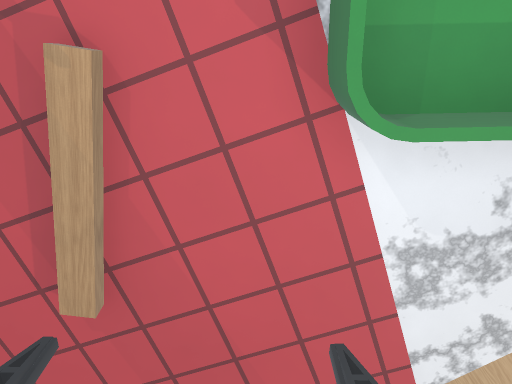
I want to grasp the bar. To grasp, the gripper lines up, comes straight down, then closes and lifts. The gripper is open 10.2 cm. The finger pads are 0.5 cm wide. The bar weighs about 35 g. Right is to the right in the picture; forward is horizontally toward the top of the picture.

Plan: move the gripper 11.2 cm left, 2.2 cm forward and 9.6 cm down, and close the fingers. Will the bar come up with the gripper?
Yes
